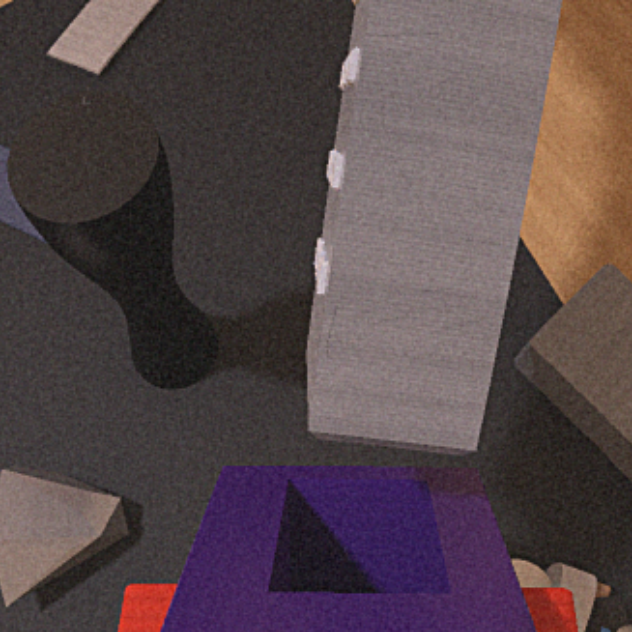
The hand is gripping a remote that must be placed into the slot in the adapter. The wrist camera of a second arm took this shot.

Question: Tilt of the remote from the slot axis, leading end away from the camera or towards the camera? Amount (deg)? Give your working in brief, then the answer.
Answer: If it were straight, the remote would be seen about 74° from end-on
It's seen about 73° from end-on
Its tail end leans 74 - 73 = 1° towards the camera, so its leading end points away from the camera
Answer: away, 1 degree

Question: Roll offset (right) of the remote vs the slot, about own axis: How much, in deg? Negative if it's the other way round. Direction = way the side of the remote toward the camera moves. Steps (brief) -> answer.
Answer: Across its leading end, its midline runs from [315, 395] to [440, 410]
Matched to the slot, that would run from [315, 394] to [441, 412]
So it's rolled about 3° right
Answer: 3

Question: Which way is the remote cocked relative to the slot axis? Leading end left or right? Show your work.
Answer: Leading end at [378, 403]
30 mm back along its center line: [416, 171]
If it were straight, that would be at [384, 168]
The difference has a component of 32.1 px right
At about 8.36 px/mm, that's 32.1 / 8.36 = 3.8 mm
Its tail end leans asin(3.8 / 30) = 7° that way, so its leading end points left
Answer: left

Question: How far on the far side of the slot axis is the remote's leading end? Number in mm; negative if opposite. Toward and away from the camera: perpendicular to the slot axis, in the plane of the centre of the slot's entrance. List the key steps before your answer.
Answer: Leading end at [378, 403], slot at [358, 527]
Gap along the axis ≈ 16.3 mm
Pushed straight in, it lands at [376, 518]
Its miss has a component of 9.5 px away from the camera
Scale that way ≈ 3.0 px/mm
Offset = 9.5 / 3.0 = 3.2 mm
Answer: 3.2

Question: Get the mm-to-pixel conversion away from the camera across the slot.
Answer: 3.1
